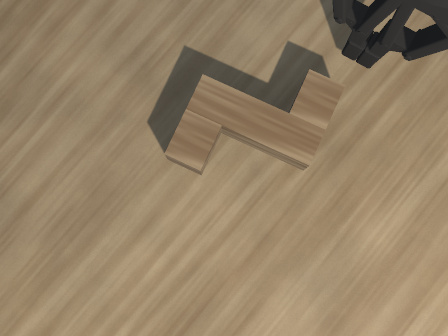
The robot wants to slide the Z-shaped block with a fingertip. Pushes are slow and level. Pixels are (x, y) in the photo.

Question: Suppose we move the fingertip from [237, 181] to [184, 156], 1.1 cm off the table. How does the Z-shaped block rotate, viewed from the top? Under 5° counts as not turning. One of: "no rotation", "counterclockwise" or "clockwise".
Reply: clockwise
